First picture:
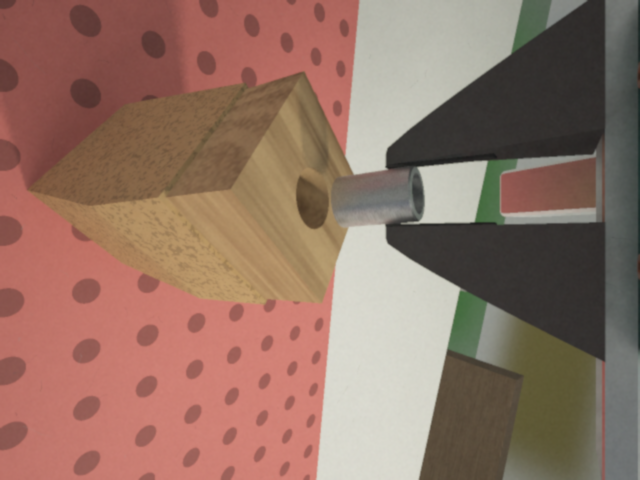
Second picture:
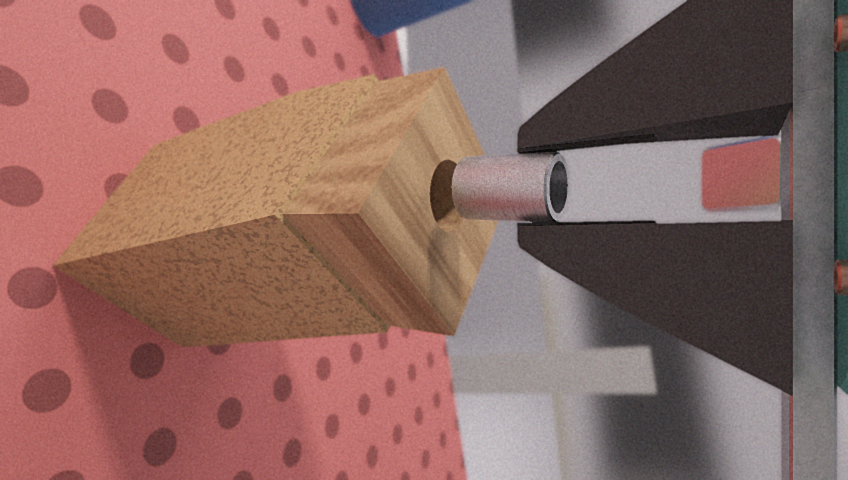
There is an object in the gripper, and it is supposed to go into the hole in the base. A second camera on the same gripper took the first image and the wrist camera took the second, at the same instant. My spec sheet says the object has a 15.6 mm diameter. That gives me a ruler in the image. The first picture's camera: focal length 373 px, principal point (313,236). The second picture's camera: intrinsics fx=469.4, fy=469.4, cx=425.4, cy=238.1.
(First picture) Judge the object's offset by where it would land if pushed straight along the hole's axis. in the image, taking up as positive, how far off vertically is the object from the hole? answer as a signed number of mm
-2 mm
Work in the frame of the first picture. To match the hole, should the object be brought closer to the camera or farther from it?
Closer
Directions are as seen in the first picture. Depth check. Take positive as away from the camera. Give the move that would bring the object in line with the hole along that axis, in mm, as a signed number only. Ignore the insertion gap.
-4
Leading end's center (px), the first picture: (342,202)
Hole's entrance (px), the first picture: (313,198)
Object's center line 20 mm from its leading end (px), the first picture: (406,194)
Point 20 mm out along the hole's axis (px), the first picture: (373,192)
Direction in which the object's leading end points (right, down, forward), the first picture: [-0.86, 0.06, 0.51]
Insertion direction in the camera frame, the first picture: [-0.85, 0.02, 0.53]
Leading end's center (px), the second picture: (468,188)
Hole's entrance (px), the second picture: (449,195)
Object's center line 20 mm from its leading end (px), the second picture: (545,187)
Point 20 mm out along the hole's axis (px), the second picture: (520,193)
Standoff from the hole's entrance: 0.8 cm
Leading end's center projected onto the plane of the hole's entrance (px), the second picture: (441,189)
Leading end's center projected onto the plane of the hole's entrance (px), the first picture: (320,203)
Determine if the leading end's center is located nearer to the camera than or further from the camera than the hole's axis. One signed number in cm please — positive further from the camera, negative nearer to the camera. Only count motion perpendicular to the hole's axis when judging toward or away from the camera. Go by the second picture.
-0.4
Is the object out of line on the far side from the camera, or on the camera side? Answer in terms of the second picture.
On the camera side, 4 mm.
